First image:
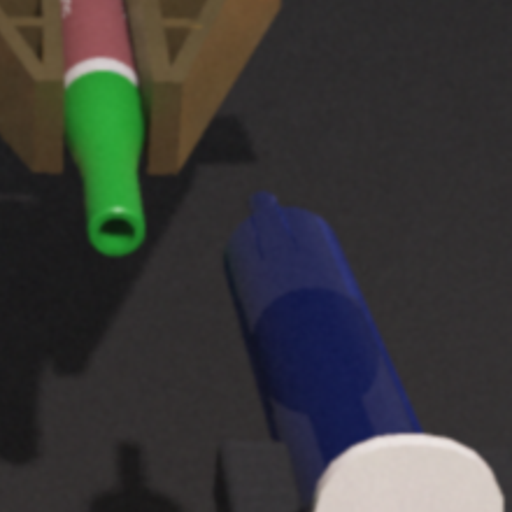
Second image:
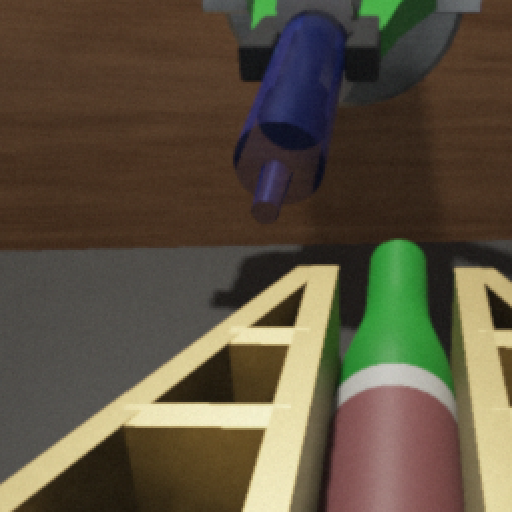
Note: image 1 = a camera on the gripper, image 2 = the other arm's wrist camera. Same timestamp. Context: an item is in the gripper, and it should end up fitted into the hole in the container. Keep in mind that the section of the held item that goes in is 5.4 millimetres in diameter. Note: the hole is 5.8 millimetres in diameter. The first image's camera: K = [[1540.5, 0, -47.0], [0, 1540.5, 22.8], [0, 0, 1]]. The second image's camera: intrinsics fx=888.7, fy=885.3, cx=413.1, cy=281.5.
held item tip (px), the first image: [262, 204]
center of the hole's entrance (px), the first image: [116, 233]
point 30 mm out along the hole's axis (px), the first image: [130, 351]
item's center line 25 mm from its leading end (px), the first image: [290, 284]
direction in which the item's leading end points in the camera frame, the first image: [0.03, -0.32, 0.95]
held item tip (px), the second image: [265, 212]
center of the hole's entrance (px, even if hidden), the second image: [398, 264]
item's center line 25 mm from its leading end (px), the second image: [284, 147]
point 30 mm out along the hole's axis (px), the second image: [400, 195]
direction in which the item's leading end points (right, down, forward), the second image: [0.00, 0.55, -0.84]
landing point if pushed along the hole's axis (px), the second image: [262, 219]
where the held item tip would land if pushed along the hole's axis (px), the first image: [259, 194]
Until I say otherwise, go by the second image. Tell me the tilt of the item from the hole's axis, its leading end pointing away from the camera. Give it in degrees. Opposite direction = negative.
+5.9
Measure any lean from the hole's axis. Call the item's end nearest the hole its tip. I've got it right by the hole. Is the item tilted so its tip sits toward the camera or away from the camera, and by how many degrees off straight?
Tip away from the camera, 5.9°
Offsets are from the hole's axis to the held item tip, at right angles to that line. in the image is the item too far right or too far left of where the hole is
too far left
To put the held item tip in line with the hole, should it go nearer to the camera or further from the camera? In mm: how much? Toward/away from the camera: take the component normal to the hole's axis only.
3 mm further
